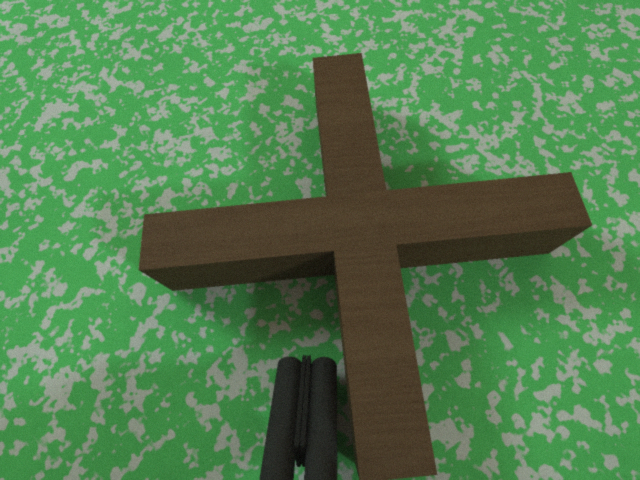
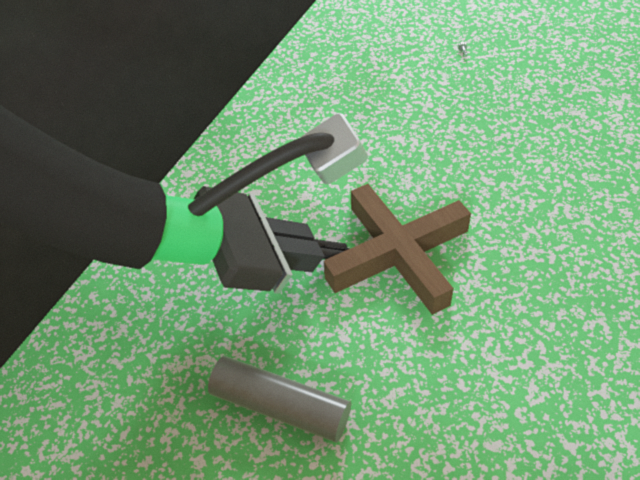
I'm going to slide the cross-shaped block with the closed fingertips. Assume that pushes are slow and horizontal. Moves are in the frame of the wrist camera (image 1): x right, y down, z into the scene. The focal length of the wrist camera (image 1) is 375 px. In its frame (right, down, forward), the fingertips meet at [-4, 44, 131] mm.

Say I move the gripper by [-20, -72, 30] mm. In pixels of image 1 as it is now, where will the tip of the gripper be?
[263, 174]

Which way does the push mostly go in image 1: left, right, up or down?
up

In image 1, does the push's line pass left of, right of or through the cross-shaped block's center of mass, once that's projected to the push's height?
Left of it

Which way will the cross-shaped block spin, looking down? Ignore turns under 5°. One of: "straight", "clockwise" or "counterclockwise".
clockwise
